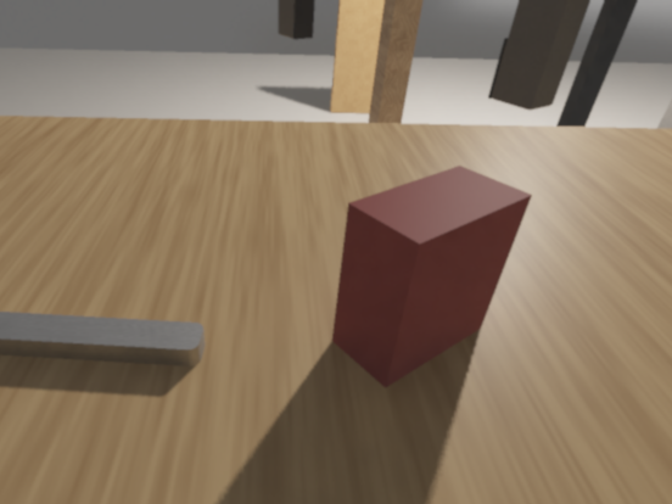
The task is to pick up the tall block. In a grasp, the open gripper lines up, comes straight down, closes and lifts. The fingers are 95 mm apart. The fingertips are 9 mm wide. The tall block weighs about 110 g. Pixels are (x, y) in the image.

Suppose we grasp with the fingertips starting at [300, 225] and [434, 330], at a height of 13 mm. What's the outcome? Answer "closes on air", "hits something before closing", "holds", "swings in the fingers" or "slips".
hits something before closing
